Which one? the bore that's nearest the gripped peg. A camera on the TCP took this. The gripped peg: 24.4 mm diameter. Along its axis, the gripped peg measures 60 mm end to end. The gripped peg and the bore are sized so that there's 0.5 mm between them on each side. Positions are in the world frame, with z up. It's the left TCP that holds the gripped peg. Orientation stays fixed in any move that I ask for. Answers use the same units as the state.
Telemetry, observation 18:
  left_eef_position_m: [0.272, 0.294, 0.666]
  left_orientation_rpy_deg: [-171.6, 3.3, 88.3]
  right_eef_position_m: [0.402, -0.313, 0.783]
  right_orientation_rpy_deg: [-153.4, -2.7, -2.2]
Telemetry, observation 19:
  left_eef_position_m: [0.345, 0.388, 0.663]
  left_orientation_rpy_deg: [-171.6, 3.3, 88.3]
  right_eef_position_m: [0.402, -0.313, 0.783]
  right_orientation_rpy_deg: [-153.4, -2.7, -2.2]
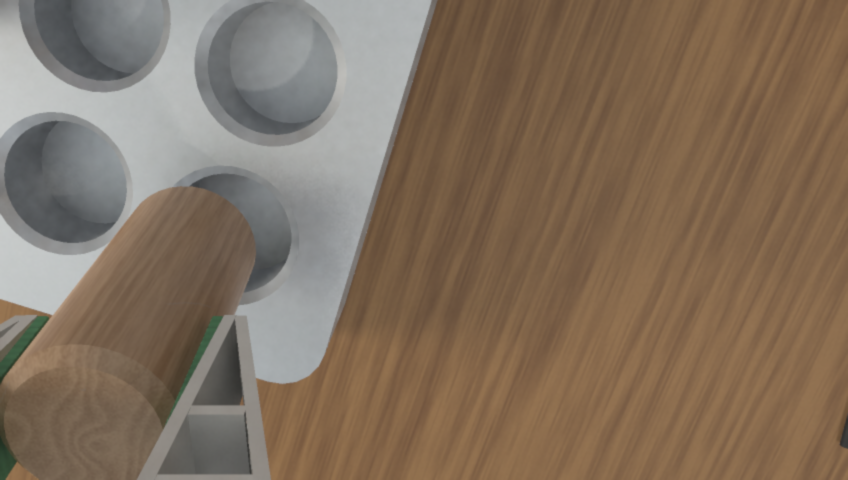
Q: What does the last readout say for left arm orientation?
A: [-171.6, 3.3, 88.3]
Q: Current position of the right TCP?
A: [0.402, -0.313, 0.783]
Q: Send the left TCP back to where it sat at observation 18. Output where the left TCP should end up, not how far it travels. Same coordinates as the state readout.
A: [0.272, 0.294, 0.666]
